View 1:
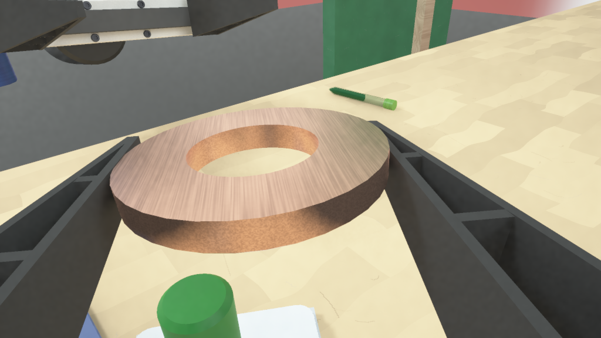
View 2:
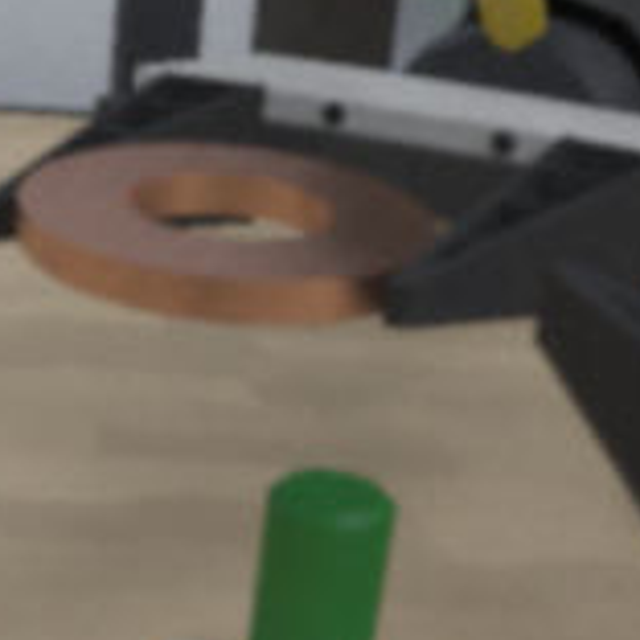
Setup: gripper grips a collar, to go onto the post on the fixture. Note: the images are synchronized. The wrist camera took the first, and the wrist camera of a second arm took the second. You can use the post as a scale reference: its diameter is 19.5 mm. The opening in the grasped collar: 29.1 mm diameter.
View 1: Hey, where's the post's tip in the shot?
(194, 297)
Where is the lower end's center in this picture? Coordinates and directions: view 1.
(256, 172)
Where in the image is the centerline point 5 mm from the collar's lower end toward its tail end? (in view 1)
(253, 152)
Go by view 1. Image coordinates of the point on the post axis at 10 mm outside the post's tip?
(187, 269)
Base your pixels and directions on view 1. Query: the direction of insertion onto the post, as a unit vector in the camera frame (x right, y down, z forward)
[0.03, 0.86, 0.51]
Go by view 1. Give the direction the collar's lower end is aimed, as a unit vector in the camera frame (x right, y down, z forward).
[0.08, 0.90, 0.43]
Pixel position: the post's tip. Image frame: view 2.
(333, 489)
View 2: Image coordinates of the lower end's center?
(224, 246)
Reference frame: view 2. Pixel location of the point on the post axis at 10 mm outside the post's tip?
(342, 425)
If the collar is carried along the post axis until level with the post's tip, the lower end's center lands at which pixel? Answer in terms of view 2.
(202, 465)
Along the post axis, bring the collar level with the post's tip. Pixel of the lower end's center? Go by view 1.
(268, 276)
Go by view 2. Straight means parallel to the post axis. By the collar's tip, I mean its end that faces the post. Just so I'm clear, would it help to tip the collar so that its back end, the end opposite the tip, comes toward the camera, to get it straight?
No
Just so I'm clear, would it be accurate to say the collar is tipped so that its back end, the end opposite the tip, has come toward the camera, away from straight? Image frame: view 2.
Yes
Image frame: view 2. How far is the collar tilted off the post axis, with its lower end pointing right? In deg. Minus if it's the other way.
0
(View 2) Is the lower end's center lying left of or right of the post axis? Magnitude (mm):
19.6 mm left
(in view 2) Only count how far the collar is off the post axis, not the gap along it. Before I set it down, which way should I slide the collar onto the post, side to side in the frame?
Right
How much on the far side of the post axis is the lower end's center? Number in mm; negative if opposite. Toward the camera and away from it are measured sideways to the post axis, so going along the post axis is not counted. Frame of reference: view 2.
2.8
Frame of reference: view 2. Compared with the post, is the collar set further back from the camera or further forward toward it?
Further back
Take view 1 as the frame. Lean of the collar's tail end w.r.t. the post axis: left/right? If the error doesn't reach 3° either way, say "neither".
neither
